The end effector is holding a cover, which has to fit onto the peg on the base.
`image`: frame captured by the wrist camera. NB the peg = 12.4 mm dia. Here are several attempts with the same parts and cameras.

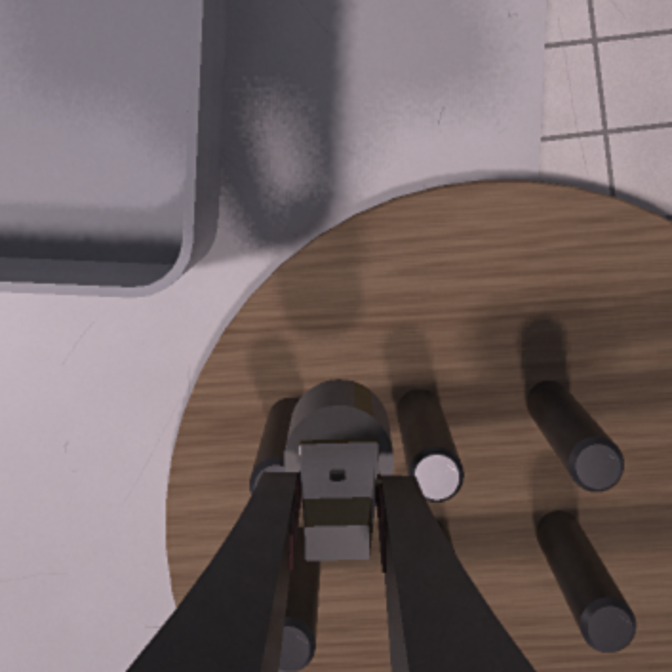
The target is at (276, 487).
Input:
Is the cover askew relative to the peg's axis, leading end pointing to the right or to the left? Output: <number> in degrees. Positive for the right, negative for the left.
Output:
0
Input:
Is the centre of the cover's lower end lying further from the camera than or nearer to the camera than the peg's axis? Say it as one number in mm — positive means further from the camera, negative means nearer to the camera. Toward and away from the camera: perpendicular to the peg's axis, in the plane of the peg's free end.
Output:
-15
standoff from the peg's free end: 2 mm

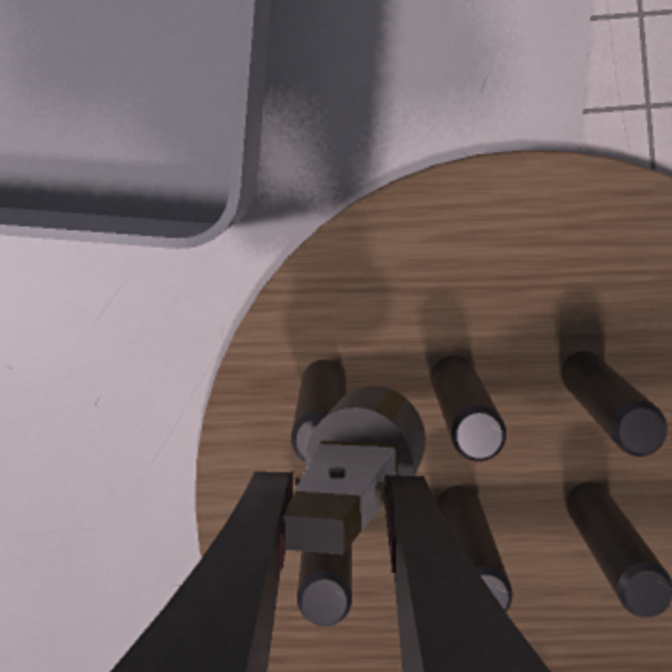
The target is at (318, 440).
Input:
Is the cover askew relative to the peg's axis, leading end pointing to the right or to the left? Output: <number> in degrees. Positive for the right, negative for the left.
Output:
13
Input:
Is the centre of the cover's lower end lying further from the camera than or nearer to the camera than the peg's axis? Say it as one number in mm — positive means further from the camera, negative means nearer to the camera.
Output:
-2
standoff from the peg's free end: 3 mm

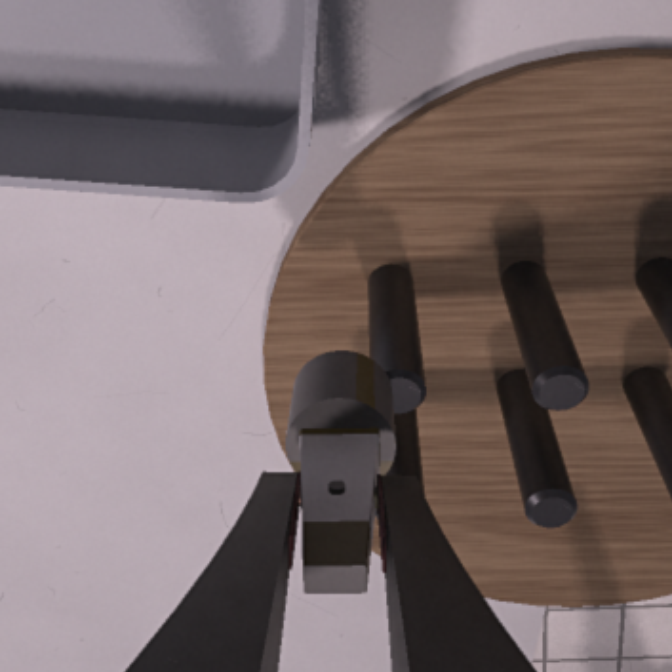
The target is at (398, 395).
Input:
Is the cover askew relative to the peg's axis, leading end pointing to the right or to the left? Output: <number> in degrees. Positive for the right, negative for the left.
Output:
0
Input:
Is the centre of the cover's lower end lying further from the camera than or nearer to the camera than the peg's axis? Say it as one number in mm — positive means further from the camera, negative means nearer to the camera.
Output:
-2
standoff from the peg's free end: 2 mm

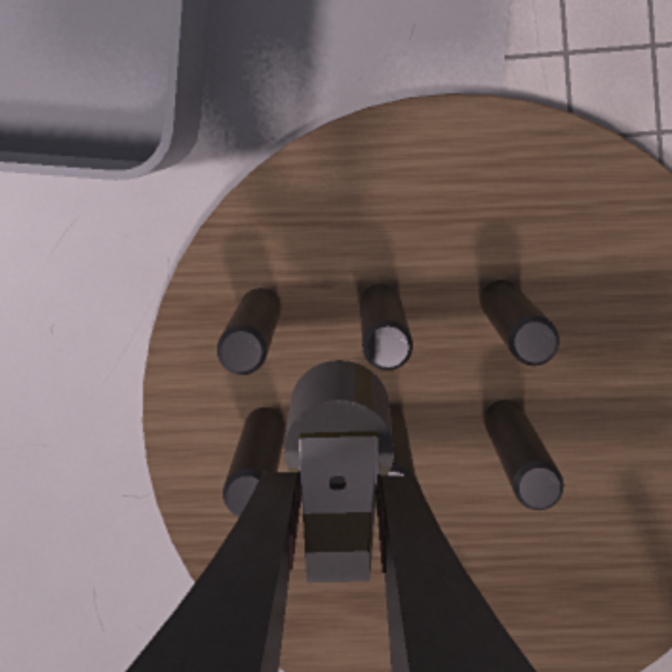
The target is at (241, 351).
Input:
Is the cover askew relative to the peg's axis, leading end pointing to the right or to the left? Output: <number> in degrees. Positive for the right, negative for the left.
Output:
-2
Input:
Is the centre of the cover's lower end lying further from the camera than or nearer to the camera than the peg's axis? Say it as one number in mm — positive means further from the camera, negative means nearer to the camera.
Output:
1
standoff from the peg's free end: 20 mm

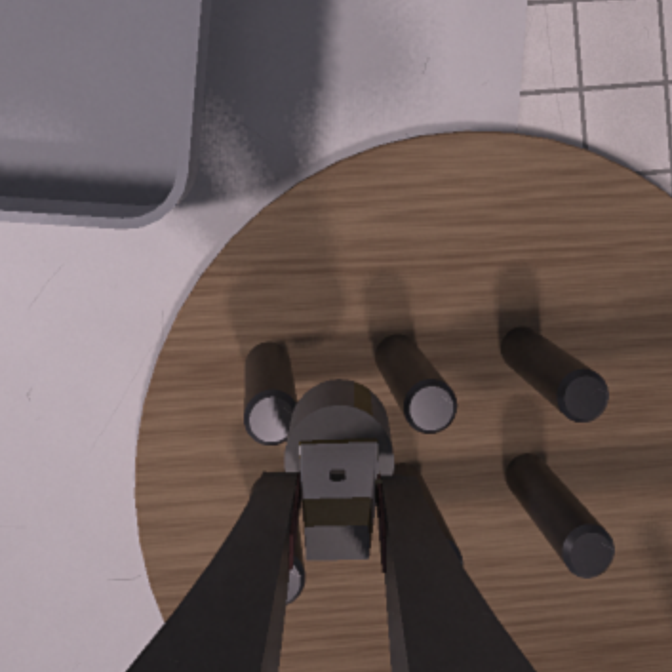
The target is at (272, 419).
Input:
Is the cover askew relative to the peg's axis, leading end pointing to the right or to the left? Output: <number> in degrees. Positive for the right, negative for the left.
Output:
6
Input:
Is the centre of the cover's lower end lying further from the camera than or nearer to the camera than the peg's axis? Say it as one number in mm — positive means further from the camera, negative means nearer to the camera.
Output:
5
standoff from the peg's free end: 1 mm

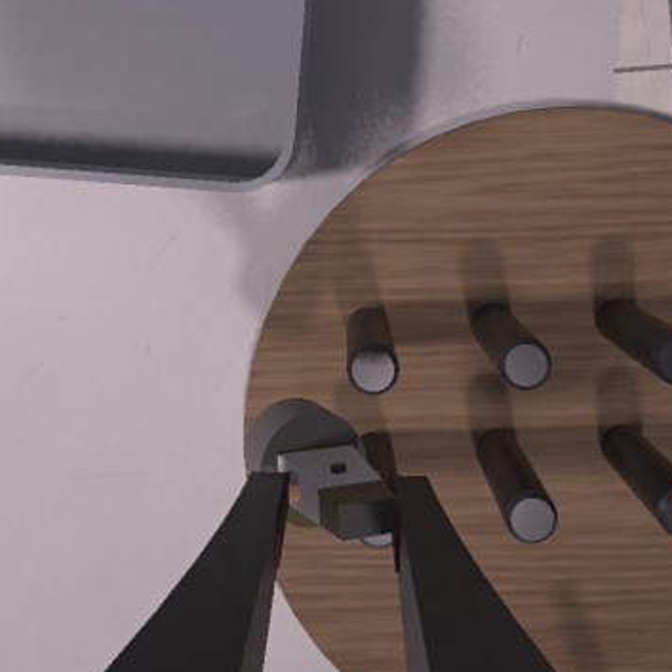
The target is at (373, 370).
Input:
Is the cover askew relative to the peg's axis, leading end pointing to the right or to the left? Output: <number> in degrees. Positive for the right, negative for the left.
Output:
-17
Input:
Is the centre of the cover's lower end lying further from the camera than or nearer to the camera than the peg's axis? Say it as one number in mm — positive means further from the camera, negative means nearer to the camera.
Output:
14
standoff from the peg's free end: 13 mm

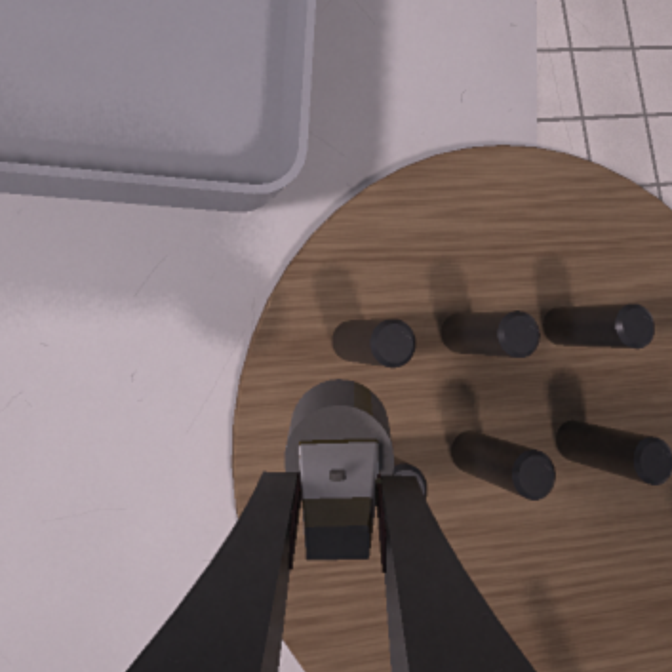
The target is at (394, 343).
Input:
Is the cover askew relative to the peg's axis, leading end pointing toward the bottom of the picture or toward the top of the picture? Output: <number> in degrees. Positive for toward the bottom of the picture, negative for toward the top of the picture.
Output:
-16
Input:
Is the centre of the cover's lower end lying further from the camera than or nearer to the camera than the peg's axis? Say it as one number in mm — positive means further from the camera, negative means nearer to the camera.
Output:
-16
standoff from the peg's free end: 24 mm

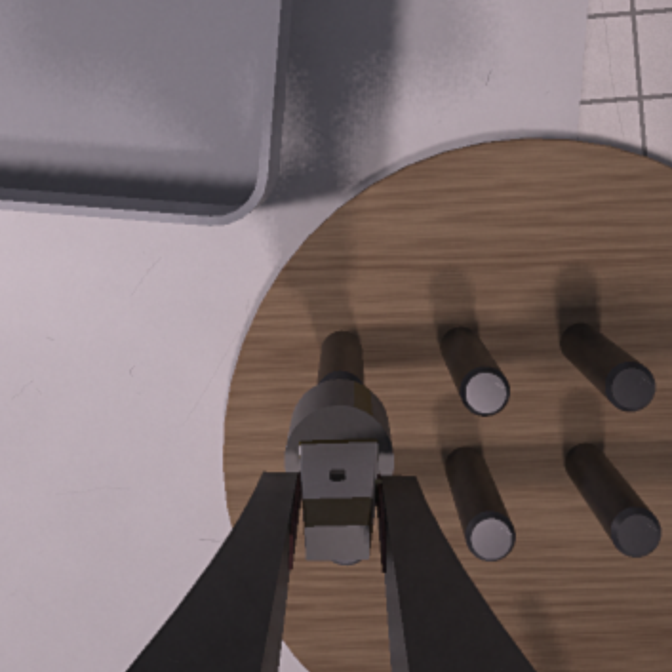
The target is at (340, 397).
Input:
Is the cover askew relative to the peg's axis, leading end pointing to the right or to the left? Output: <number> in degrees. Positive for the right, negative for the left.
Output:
0
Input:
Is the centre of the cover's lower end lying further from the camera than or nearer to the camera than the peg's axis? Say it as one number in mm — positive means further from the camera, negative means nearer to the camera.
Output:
0
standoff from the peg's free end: 21 mm
